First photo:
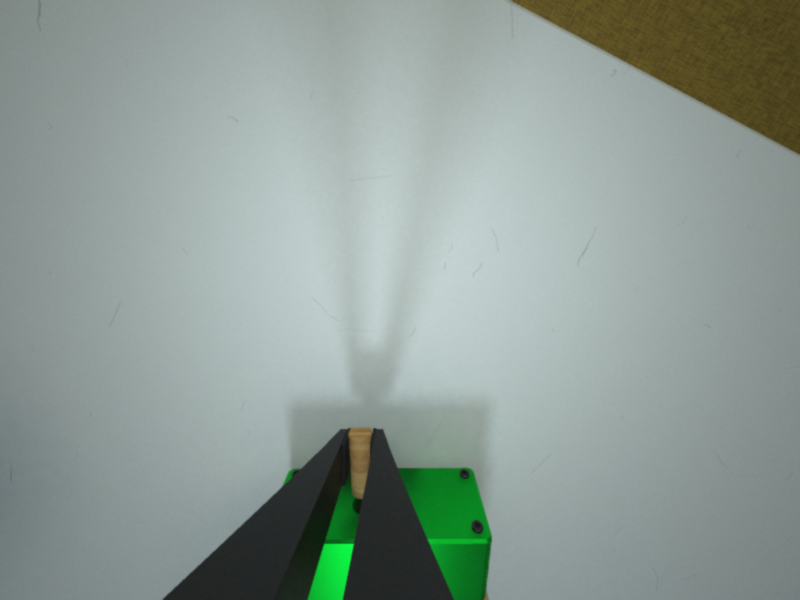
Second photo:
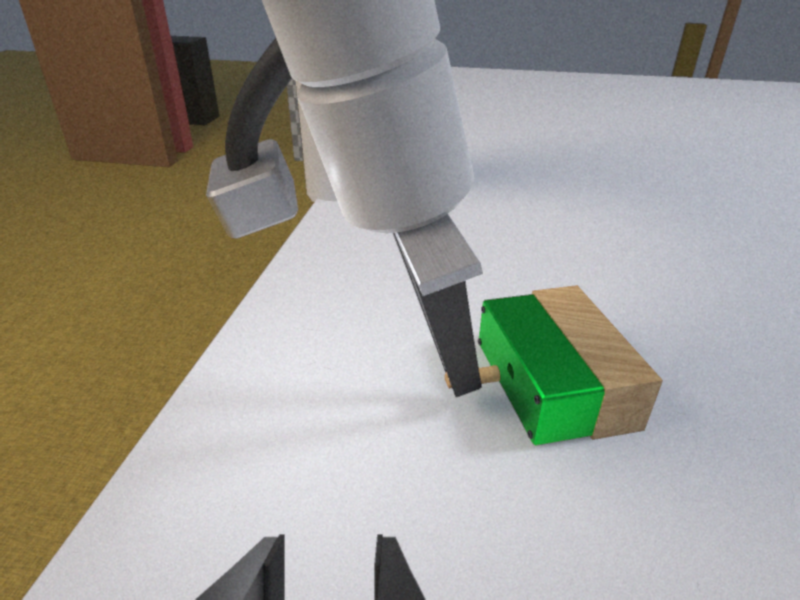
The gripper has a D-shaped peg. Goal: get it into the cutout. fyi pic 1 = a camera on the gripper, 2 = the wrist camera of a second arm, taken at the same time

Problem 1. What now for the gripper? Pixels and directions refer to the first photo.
It's lined up and straight, so slide it straight in.
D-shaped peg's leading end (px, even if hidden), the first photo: (362, 489)
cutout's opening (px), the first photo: (363, 504)
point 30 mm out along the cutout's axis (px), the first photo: (361, 449)
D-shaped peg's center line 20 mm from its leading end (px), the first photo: (361, 453)
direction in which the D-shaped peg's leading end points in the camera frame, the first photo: [0.00, 0.96, 0.28]
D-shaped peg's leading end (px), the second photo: (497, 373)
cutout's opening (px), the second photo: (510, 371)
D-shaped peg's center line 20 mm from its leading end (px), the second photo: (465, 378)
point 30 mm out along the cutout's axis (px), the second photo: (462, 378)
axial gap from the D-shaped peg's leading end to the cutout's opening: 8.1 mm
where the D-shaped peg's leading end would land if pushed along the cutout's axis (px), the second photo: (510, 371)
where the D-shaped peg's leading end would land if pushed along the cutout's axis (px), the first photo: (363, 503)
